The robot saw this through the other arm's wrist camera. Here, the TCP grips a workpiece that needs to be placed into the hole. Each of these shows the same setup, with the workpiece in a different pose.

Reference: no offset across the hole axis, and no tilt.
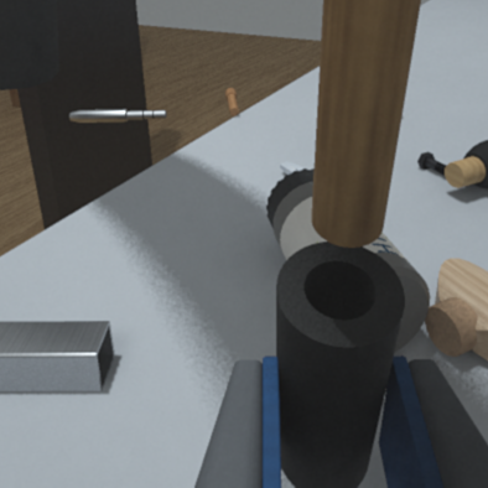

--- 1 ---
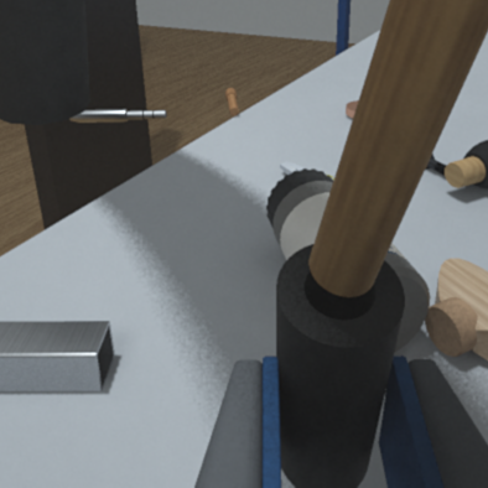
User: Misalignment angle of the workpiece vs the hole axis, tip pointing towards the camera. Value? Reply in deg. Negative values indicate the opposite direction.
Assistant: -2
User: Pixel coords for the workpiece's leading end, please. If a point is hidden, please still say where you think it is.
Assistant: (340, 272)
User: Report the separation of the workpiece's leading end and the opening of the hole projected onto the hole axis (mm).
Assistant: 3

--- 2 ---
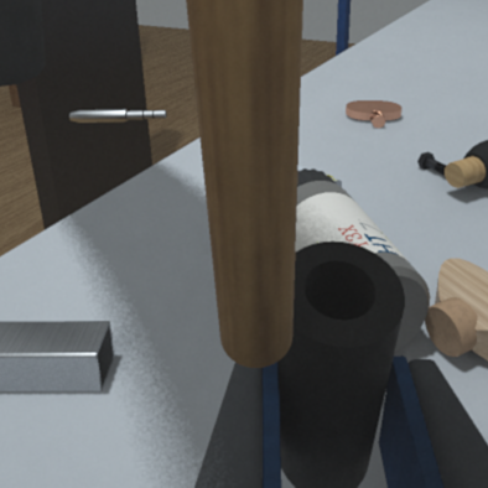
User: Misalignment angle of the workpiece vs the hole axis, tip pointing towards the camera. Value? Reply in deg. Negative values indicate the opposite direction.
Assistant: 0
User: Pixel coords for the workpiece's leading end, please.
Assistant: (256, 338)
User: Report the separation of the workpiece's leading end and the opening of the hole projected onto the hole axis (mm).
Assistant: 1

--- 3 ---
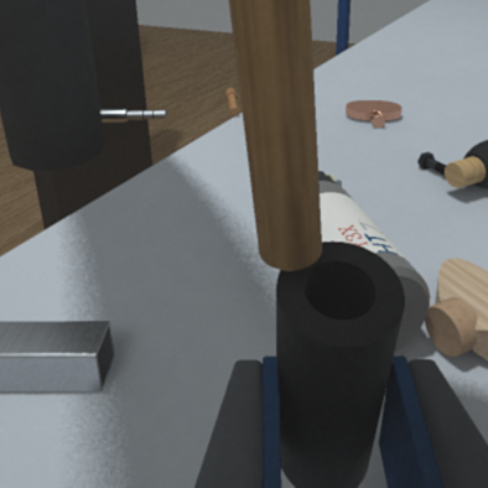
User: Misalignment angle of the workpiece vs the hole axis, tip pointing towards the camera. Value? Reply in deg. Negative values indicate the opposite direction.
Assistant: 7
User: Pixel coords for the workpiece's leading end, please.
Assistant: (290, 253)
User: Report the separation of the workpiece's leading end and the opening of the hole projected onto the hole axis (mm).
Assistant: 3

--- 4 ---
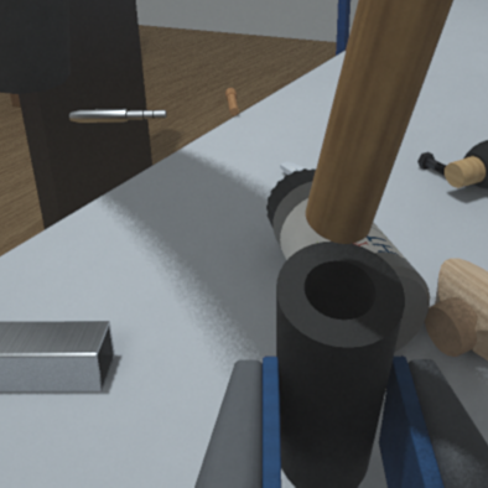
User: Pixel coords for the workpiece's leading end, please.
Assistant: (336, 223)
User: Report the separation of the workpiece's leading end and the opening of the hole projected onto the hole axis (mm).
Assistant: 7

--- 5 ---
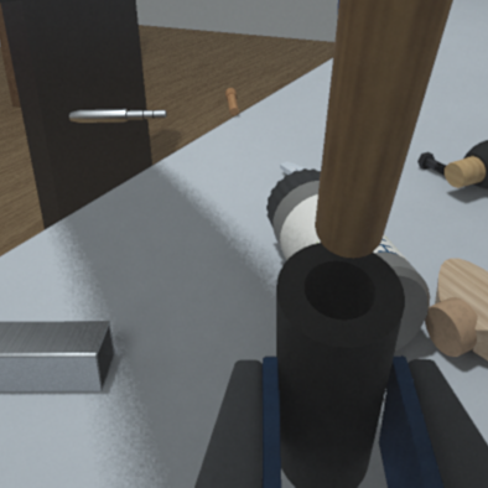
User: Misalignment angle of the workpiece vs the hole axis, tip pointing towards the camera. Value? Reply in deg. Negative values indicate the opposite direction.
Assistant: -12
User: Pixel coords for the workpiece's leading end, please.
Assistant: (348, 231)
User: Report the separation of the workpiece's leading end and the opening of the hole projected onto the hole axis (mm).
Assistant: 8

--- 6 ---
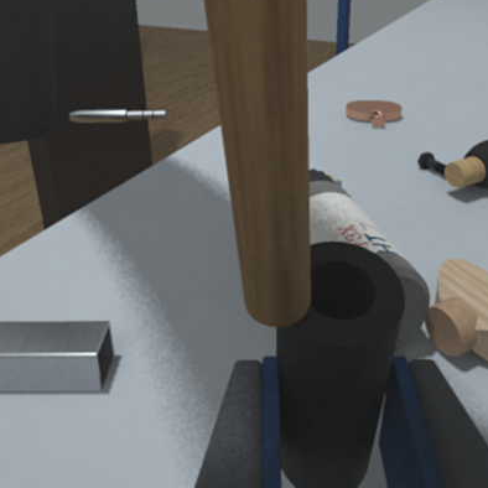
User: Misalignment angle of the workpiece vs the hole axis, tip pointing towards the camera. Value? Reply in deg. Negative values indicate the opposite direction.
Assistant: -1
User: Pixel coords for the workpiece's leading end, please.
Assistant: (277, 301)
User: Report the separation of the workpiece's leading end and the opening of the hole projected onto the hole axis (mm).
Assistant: 0

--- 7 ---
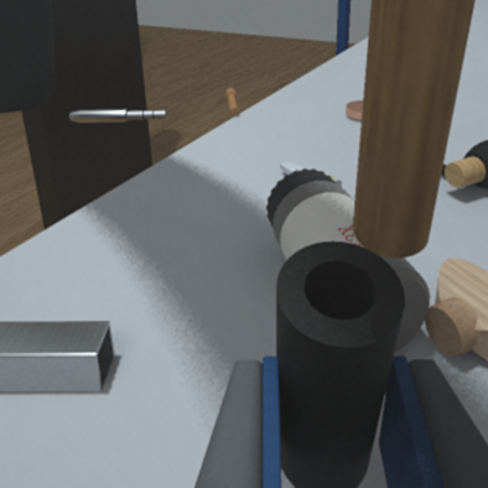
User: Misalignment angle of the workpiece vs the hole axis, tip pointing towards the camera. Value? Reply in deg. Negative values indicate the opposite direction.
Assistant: 2
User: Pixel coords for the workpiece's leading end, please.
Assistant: (389, 236)
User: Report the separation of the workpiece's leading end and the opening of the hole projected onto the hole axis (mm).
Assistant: 10
